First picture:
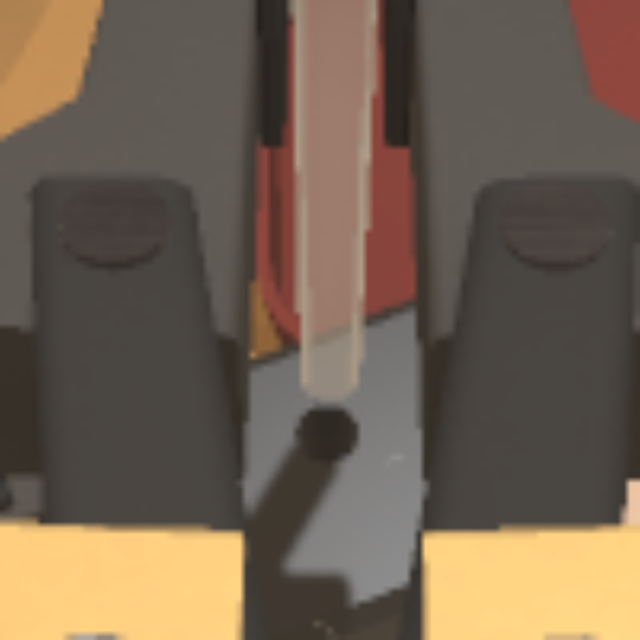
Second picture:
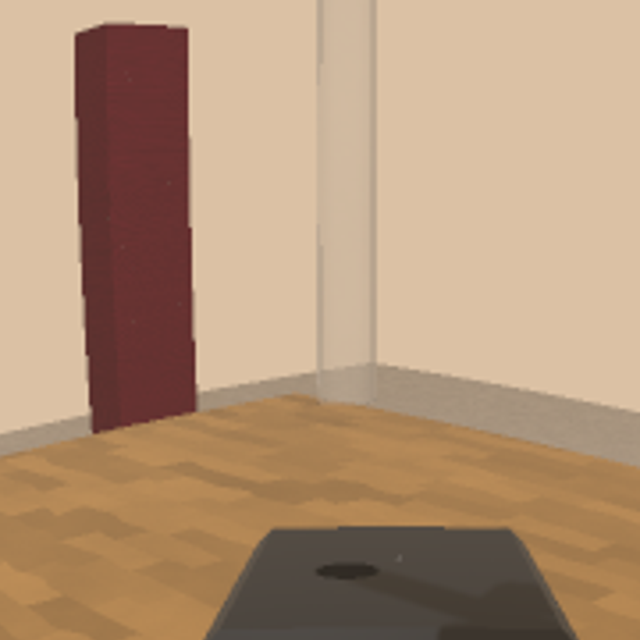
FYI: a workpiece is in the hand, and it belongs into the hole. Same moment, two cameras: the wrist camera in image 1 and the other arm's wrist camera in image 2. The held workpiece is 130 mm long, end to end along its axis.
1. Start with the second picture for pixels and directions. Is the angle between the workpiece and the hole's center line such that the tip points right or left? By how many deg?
0°

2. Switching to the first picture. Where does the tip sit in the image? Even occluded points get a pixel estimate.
[330, 374]

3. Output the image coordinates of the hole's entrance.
[327, 433]

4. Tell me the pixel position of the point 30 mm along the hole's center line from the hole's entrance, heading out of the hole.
[327, 309]

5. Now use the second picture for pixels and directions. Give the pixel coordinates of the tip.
[346, 401]

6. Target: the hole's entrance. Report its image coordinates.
[347, 570]

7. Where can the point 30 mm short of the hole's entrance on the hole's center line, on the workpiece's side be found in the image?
[344, 241]

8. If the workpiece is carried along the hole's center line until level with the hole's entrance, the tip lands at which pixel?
[348, 570]

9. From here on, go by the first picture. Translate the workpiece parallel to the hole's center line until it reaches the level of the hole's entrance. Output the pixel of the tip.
[329, 433]
